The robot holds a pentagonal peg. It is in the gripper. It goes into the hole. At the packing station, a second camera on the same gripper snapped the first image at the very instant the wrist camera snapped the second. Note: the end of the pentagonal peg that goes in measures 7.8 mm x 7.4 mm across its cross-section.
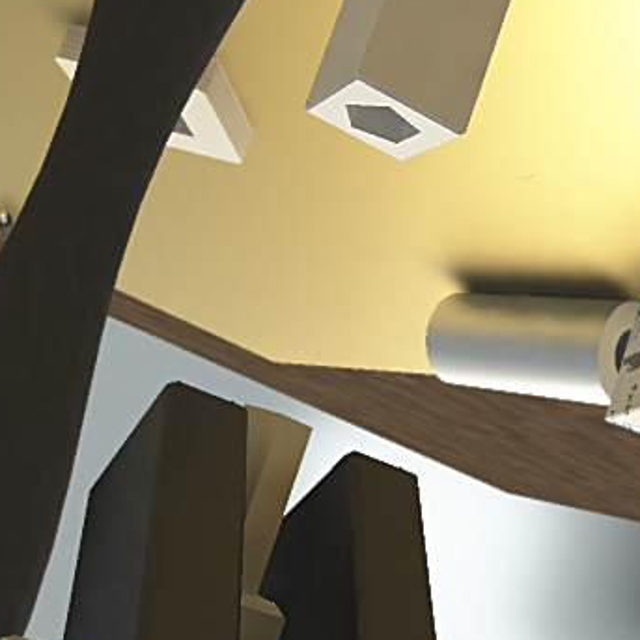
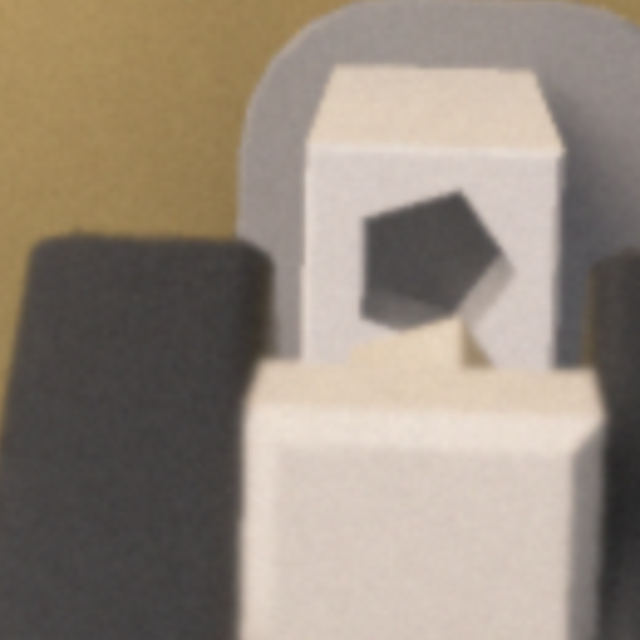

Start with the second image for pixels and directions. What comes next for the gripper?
It's lined up and straight, so slide it straight in.
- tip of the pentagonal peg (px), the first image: (277, 416)
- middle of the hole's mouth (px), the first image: (380, 123)
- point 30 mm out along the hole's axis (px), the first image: (293, 368)
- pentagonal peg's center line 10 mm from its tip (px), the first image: (247, 504)
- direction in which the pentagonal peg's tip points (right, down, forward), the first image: [0.33, -0.93, 0.14]
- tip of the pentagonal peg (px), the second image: (428, 406)
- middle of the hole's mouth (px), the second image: (431, 270)
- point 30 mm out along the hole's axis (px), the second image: (432, 383)
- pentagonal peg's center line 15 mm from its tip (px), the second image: (423, 494)
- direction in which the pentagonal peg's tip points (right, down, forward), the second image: [0.02, -0.10, 0.99]
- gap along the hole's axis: 35.5 mm
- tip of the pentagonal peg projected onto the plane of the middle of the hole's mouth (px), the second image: (427, 266)
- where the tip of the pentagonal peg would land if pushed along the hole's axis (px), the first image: (381, 124)
